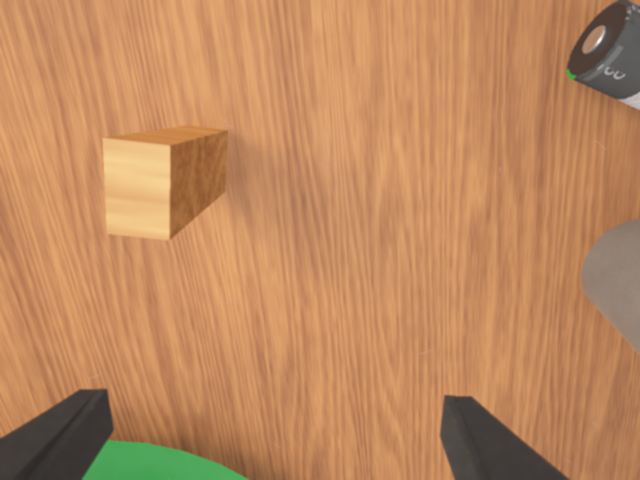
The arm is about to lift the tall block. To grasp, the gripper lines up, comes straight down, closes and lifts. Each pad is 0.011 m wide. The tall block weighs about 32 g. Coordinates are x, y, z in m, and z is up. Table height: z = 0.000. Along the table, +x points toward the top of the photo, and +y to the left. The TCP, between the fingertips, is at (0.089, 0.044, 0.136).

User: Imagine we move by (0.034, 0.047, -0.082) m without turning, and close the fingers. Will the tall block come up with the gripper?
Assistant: Yes.

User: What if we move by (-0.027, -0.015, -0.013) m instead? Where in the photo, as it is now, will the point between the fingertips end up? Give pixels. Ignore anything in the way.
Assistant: (339, 461)

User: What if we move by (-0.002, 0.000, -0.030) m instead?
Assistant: (287, 346)
